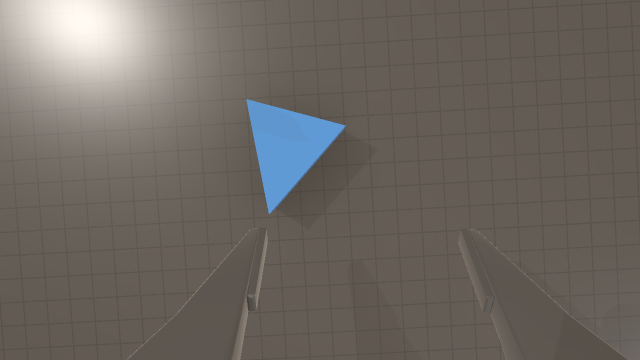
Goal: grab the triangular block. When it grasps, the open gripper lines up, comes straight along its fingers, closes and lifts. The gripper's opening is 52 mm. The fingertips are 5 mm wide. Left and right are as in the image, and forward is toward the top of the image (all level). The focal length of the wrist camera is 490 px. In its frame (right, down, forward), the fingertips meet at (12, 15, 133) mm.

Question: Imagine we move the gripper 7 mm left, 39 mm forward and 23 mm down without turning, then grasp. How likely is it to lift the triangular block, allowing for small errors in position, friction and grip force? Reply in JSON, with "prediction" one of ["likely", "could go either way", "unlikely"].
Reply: {"prediction": "unlikely"}

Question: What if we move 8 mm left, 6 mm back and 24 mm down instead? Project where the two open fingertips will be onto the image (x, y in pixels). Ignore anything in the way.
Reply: (251, 243) and (413, 244)

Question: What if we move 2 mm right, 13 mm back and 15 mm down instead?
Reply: (279, 269) and (451, 270)

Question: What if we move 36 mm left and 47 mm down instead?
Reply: (185, 216) and (325, 216)

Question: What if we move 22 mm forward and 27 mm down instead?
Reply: (277, 155) and (436, 155)
